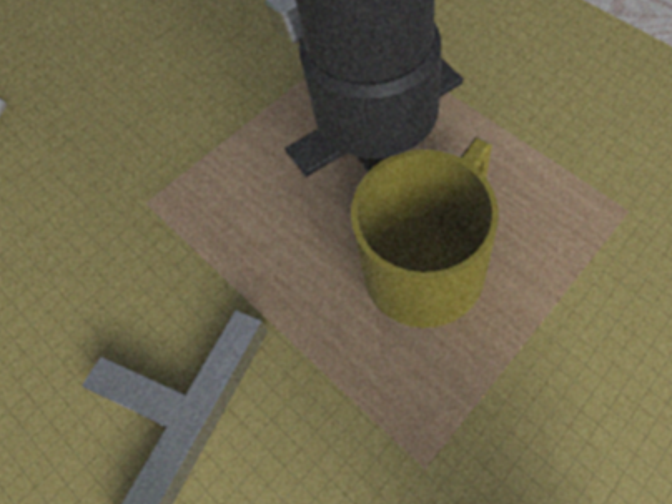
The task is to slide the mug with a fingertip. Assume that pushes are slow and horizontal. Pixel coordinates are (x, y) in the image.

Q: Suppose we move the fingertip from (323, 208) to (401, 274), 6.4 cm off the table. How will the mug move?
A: It slides, and turns counterclockwise by about 40° (seen from above).
